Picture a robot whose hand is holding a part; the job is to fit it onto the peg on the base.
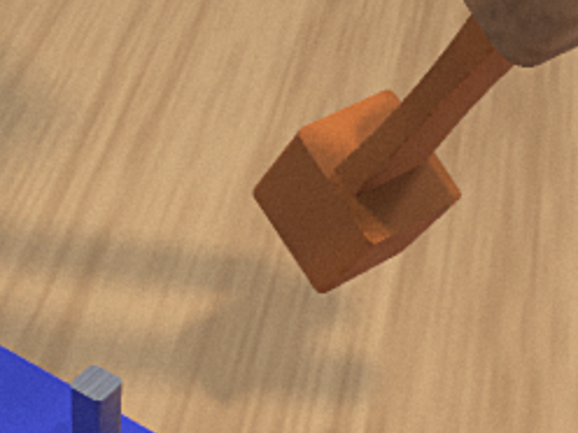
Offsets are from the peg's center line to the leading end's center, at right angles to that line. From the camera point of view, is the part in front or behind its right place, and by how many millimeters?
Behind, 13.2 mm
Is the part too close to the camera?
No.
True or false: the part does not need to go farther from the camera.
True
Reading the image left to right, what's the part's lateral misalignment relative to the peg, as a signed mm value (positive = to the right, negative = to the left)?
+29.0 mm
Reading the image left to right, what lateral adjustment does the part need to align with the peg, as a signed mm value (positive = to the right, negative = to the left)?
-29.0 mm
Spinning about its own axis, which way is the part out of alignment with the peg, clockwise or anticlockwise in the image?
It's out clockwise.
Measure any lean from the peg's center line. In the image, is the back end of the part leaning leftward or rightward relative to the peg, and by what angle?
Rightward, 20°
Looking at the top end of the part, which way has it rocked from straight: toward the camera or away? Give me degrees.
Toward the camera, 21°
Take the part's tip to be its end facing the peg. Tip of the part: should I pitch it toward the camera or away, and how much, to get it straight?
Toward, 21°
